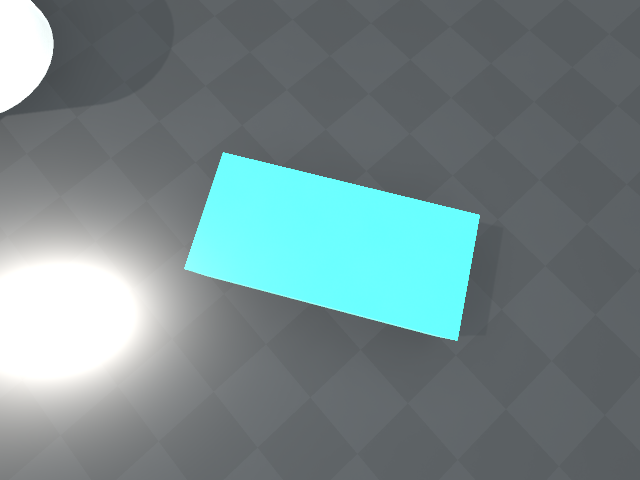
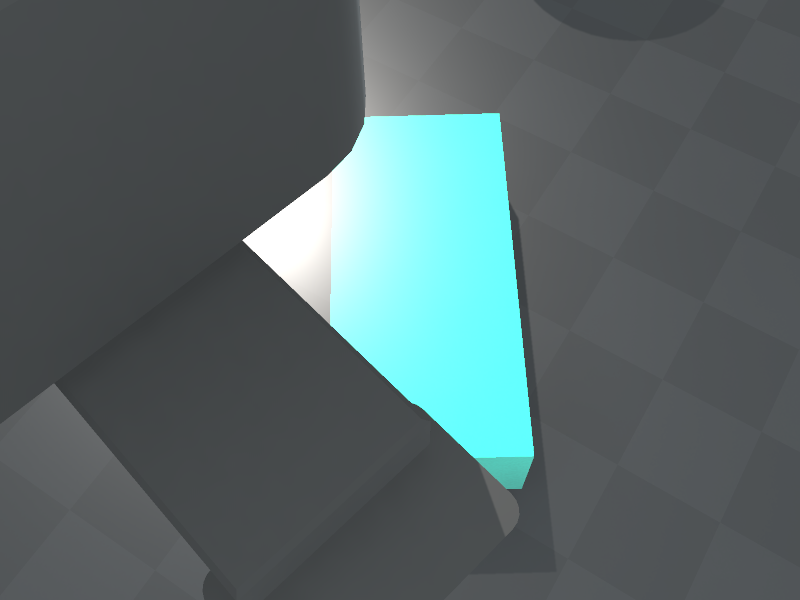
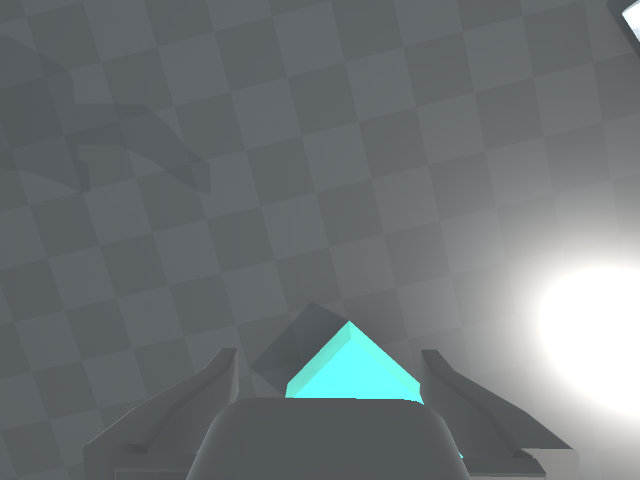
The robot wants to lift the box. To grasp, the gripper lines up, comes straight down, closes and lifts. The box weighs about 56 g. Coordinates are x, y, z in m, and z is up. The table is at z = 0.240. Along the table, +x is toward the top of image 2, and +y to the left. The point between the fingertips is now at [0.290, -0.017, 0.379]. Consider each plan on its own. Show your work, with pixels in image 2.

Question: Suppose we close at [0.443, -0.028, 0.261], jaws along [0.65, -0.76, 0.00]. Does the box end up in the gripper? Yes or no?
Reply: Open fingertips: [274, 178] and [407, 90]
Their height above the table: 0.021 m
Way in: clear.
The fingers overlap it by 0.011 m from their tips.
They meet a corner or a slope.
That's too steep for friction to hold.
Answer: No

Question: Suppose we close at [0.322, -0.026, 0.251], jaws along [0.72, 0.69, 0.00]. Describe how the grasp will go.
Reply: Open fingertips: [261, 404] and [395, 545]
Their height above the table: 0.011 m
Way in: clear.
The fingers overlap it by 0.021 m from their tips.
They meet a corner or a slope.
That's too steep for friction to hold.
Answer: It slips out as the fingers close.
